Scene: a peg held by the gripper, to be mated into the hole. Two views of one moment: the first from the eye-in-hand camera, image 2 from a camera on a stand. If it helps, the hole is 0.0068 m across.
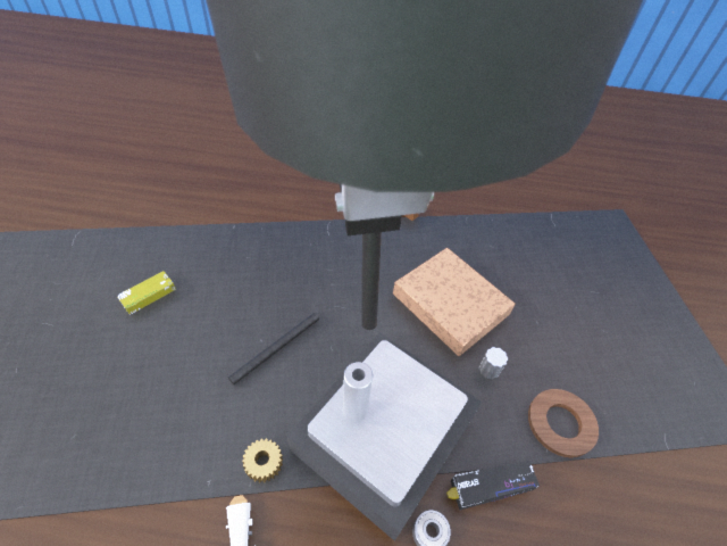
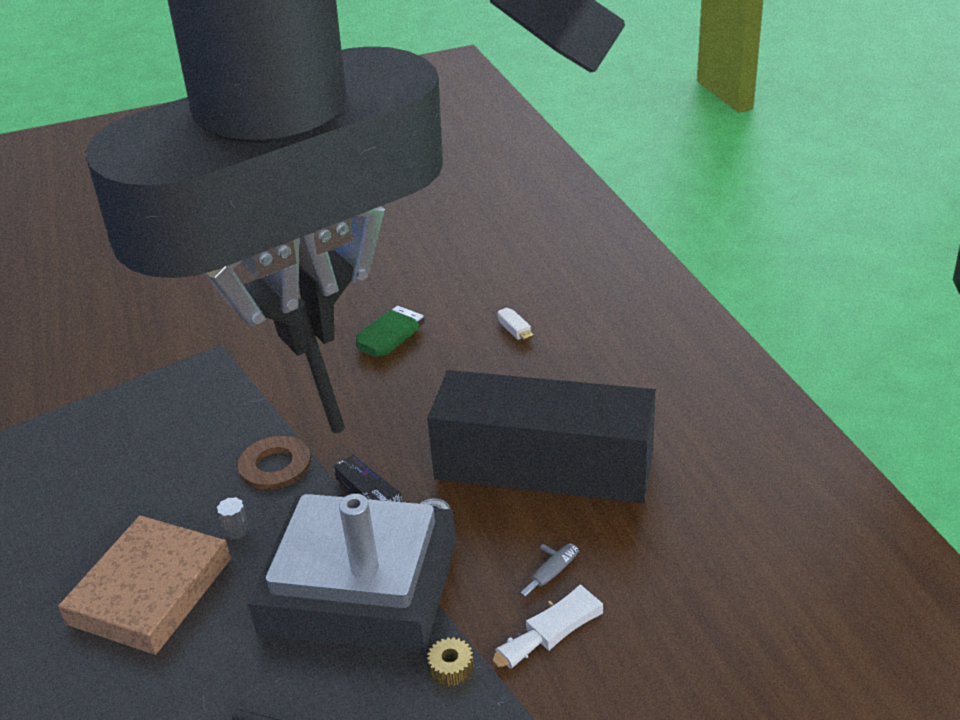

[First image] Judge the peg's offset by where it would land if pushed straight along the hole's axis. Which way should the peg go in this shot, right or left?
It should go left.
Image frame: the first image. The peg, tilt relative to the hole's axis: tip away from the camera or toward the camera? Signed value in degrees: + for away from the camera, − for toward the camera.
-6
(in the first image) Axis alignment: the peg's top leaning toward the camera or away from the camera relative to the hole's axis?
Away
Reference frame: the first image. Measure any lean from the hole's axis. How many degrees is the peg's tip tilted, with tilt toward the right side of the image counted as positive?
3°
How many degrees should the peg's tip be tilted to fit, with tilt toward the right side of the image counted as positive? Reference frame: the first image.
-3°
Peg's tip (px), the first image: [369, 324]
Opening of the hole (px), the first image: [358, 374]
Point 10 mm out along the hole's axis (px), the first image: [359, 365]
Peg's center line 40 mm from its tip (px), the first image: [371, 253]
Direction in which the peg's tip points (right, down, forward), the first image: [-0.02, 0.71, 0.70]
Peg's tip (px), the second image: [337, 428]
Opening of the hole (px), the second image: [353, 503]
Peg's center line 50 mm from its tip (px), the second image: [311, 347]
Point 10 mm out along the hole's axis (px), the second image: [350, 488]
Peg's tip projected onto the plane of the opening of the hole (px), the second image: [350, 500]
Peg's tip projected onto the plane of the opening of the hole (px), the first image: [363, 374]
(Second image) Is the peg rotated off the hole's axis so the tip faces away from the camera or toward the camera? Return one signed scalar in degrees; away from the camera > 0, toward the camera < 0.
+4
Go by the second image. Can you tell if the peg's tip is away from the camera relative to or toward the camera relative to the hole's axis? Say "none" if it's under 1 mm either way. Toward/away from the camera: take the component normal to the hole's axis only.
Away
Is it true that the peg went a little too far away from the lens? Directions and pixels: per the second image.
Yes
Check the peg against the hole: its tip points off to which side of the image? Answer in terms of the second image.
Right
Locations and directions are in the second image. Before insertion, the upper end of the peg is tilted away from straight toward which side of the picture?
Left
